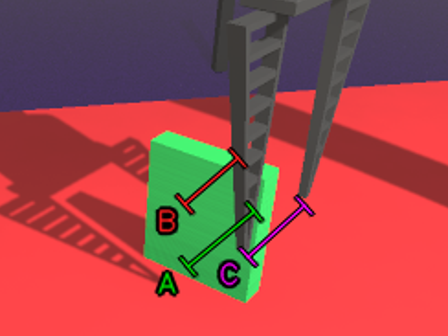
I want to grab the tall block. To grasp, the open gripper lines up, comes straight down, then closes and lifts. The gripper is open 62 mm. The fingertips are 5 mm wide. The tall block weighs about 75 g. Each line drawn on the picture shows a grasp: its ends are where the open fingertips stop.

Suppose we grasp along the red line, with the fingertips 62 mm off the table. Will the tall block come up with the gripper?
Yes
